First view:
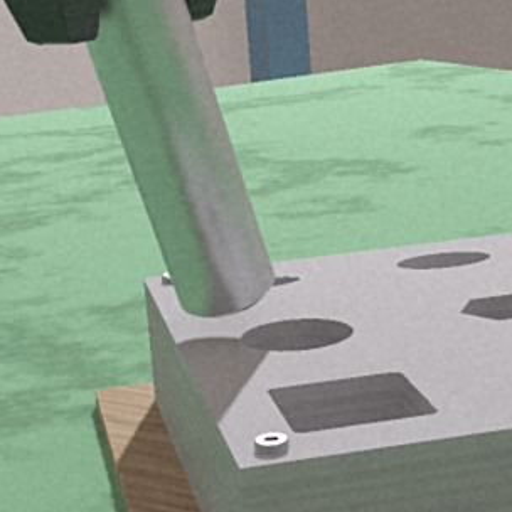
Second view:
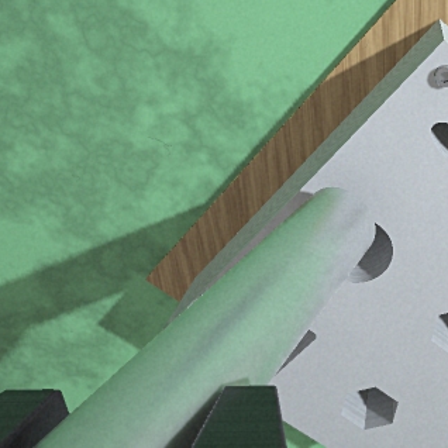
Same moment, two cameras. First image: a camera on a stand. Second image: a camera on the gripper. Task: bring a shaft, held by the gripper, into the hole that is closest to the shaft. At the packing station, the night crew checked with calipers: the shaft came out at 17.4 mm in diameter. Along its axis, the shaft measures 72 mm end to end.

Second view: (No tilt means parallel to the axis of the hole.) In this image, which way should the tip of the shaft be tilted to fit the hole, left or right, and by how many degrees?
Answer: Left, 18.7 degrees
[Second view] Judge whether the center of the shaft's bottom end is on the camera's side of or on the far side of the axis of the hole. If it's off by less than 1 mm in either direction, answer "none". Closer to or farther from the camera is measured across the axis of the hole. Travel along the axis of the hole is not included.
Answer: camera's side
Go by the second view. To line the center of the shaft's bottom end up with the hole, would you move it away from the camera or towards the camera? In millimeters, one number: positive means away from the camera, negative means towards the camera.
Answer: 12.4
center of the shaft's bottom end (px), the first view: [229, 294]
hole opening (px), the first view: [296, 334]
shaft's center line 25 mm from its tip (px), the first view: [186, 170]
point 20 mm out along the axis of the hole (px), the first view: [288, 220]
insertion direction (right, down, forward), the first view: [0.07, 0.98, 0.18]
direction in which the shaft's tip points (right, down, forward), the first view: [0.27, 0.87, 0.42]
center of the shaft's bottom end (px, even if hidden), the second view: [342, 219]
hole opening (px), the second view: [353, 250]
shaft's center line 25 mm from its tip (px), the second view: [279, 288]
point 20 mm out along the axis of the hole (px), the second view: [342, 308]
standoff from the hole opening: 6.3 mm
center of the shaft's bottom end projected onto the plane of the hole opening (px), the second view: [346, 204]
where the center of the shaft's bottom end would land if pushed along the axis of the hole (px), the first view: [232, 328]
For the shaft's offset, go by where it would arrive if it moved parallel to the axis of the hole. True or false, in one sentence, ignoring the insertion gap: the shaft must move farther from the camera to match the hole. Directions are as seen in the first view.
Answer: False, it must not move farther from the camera.
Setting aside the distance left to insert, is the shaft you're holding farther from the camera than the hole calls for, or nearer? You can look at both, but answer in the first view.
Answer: Farther
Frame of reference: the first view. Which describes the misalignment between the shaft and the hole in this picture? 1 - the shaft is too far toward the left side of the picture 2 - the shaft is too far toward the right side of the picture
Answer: 1
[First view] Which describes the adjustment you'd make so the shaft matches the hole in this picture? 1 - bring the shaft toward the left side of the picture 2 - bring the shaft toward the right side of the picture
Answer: 2
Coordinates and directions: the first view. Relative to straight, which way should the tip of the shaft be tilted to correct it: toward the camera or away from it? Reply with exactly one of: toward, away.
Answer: toward
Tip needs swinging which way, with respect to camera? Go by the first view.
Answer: Toward the camera.
